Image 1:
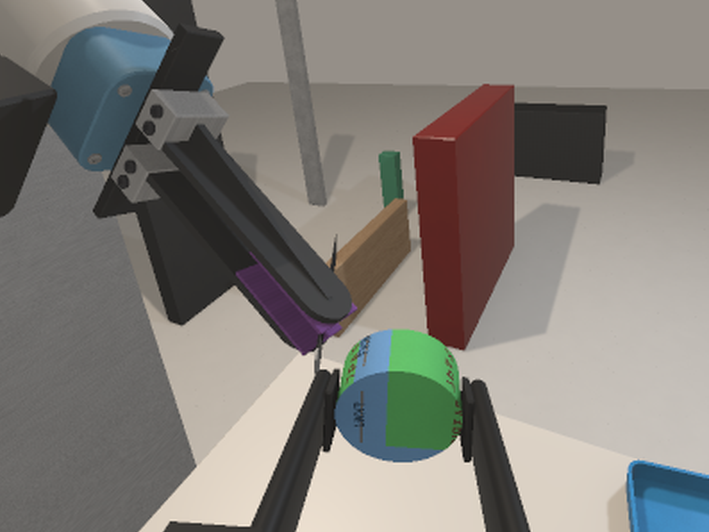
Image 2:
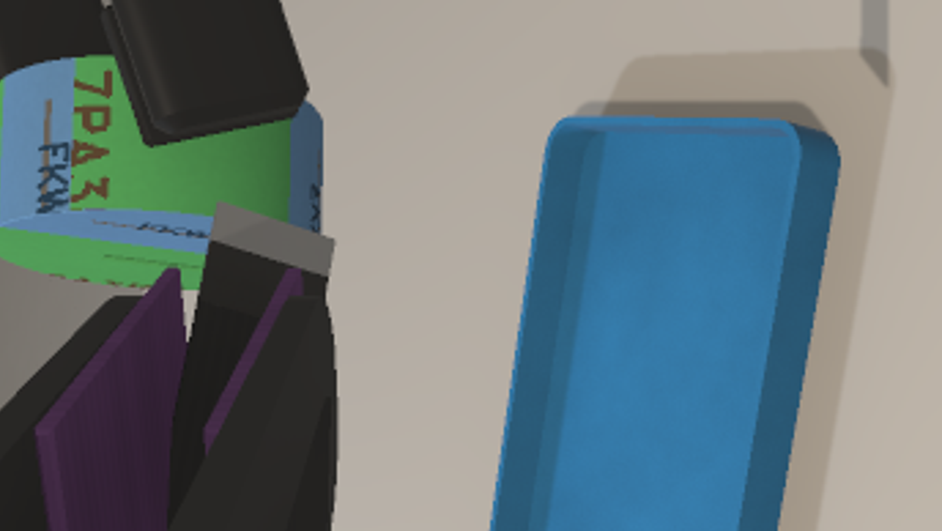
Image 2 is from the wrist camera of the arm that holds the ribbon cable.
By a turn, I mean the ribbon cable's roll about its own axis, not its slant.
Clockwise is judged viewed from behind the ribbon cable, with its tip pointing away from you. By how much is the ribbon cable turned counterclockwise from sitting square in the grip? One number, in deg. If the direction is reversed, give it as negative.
-29.8
